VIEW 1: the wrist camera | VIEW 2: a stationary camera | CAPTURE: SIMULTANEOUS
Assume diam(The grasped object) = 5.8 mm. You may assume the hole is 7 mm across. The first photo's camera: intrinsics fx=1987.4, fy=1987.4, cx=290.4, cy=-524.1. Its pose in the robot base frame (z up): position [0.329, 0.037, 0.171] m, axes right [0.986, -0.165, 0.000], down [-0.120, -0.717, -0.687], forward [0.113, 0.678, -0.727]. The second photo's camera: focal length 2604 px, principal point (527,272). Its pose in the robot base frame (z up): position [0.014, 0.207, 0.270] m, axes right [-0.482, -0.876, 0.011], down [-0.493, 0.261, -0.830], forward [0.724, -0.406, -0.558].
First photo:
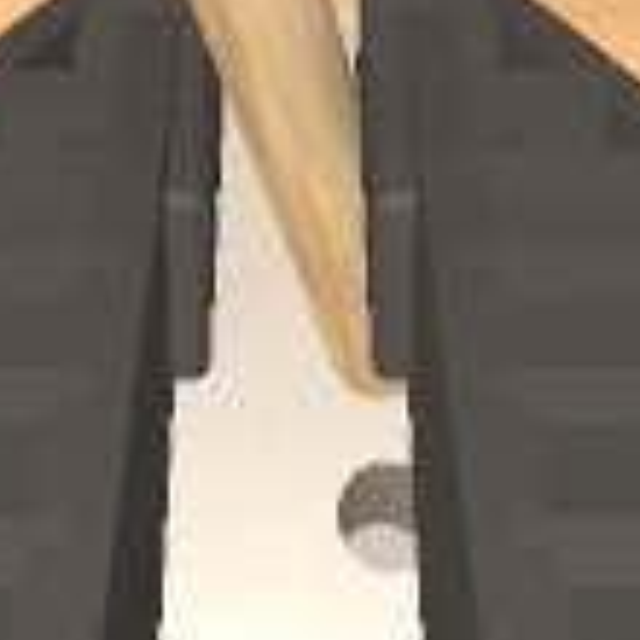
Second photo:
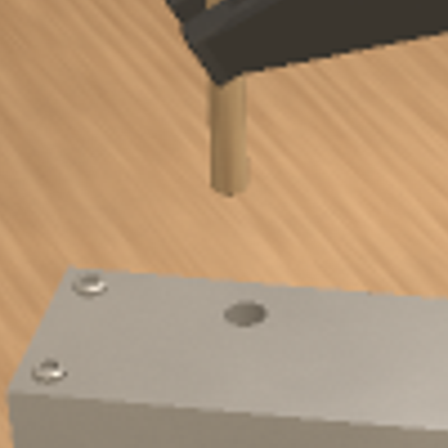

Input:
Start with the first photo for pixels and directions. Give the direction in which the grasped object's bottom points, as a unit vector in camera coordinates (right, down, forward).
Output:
[0.16, 0.68, 0.72]
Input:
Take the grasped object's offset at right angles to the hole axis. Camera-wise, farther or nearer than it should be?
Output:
Farther
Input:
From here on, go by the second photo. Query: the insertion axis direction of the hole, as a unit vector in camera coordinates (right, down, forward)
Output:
[-0.01, 0.83, 0.56]
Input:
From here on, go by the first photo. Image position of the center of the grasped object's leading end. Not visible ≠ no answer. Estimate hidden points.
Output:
(381,351)
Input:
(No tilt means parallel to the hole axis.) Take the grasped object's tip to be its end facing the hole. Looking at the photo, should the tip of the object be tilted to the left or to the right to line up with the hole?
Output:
To the left.
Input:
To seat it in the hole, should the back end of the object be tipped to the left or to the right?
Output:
right
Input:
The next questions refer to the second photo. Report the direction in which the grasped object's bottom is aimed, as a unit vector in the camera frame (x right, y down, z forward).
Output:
[-0.06, 0.74, 0.67]
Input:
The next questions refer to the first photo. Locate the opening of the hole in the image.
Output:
(388,516)
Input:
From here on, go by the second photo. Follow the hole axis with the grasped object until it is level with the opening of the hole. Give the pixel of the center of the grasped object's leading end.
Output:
(237,320)
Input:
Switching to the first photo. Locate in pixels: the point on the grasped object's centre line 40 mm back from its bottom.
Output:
(268,20)
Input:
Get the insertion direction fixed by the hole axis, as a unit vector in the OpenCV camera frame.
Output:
[0.00, 0.69, 0.73]
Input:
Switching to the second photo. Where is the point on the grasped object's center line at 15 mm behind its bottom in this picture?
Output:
(227,112)
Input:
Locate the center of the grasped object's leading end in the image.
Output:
(229,186)
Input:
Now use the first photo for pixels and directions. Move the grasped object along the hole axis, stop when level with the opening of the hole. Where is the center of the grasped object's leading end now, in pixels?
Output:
(368,490)
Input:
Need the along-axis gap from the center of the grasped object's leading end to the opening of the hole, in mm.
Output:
25.9 mm
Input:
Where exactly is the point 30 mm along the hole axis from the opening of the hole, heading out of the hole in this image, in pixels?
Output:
(407,353)
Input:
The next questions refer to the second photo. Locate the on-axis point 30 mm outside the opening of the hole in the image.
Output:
(235,158)
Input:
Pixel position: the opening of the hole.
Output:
(245,314)
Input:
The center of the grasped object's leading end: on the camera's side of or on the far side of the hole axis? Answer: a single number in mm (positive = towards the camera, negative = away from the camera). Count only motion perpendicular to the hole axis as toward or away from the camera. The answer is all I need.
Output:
1.6
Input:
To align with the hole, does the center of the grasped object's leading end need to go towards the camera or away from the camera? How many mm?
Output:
Away, 1.6 mm
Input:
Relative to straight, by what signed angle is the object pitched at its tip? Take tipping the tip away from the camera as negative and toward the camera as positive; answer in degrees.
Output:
-9°
